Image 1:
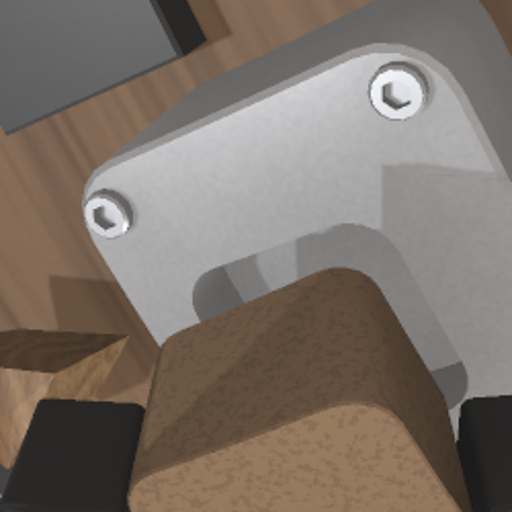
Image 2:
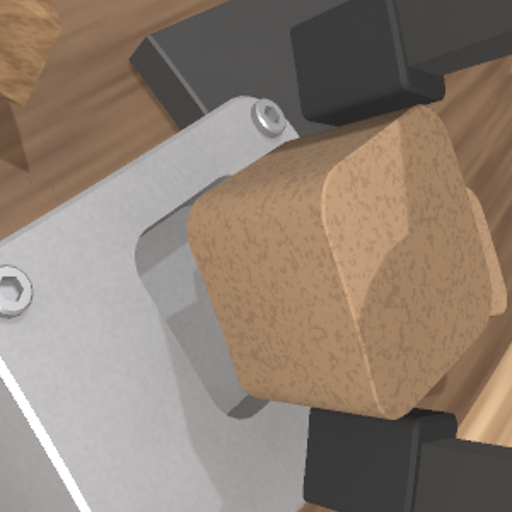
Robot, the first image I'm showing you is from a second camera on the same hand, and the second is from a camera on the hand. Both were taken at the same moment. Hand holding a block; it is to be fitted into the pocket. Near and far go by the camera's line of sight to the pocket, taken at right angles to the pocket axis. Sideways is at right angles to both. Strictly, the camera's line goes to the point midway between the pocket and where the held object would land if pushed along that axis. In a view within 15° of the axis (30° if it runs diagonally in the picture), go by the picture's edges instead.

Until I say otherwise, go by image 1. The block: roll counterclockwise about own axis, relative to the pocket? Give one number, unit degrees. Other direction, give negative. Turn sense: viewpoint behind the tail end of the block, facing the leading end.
-2

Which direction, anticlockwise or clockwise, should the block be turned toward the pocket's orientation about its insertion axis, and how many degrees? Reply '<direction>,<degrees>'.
anticlockwise,2

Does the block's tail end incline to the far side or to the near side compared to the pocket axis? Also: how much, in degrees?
Near side, 7 degrees

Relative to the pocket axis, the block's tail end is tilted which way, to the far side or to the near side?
Near side

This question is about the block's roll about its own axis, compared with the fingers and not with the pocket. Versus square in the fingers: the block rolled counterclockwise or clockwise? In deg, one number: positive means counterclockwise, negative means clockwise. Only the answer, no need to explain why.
27

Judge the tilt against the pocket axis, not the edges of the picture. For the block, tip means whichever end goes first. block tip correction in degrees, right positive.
16

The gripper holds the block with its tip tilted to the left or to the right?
The tip is tilted to the left.

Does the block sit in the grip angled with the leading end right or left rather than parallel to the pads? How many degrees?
0 degrees
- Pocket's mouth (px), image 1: [327, 344]
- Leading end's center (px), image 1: [304, 388]
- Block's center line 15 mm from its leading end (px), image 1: [306, 482]
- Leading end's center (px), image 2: [282, 266]
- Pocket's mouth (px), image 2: [241, 290]
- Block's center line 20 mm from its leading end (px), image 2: [405, 257]
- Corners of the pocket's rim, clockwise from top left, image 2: [118, 247], [239, 163], [341, 328], [232, 436]
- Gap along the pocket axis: 8.8 mm
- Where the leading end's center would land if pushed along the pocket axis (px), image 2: [241, 289]
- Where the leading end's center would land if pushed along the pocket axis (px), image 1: [326, 343]
